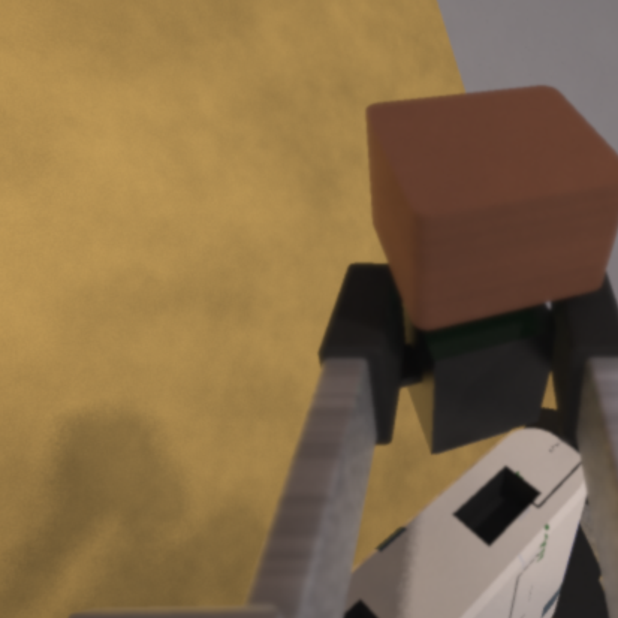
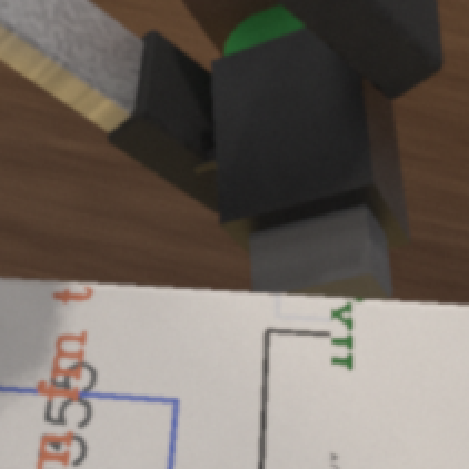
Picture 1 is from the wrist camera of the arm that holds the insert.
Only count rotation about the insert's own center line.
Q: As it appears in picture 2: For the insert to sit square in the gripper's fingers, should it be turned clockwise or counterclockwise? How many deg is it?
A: Counterclockwise, 21°
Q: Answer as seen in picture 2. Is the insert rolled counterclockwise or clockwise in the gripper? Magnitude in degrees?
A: Clockwise, 21°
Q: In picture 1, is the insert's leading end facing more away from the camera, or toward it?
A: Away
